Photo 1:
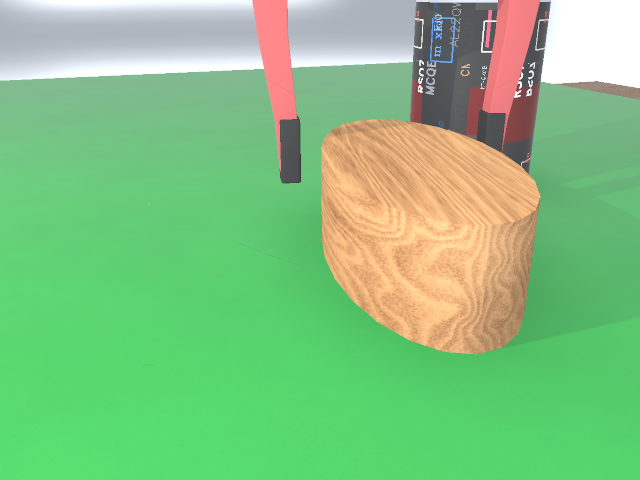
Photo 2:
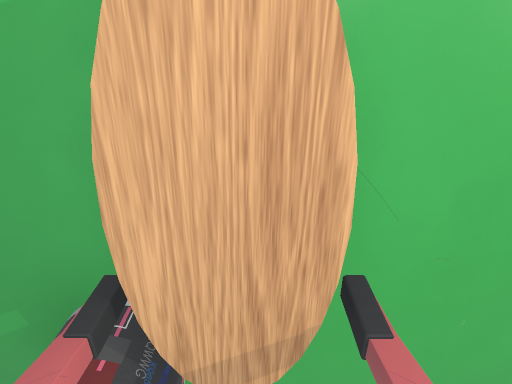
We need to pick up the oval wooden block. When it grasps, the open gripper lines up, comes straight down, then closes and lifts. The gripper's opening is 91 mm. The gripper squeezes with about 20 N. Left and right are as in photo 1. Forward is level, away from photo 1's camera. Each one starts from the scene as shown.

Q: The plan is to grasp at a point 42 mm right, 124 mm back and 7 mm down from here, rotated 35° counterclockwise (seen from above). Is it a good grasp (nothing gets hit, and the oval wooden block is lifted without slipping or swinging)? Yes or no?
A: No

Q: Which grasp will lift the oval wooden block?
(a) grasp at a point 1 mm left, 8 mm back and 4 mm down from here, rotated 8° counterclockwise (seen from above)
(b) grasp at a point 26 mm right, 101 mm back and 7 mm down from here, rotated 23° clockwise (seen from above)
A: (a)

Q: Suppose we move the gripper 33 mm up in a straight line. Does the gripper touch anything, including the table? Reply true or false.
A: false

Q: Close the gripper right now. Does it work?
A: Yes

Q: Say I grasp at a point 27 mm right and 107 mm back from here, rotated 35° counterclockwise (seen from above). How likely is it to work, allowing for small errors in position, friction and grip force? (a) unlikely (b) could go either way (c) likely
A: a

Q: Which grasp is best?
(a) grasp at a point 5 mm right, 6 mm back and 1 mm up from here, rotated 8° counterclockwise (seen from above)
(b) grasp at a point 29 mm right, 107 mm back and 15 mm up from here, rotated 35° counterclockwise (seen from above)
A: (a)
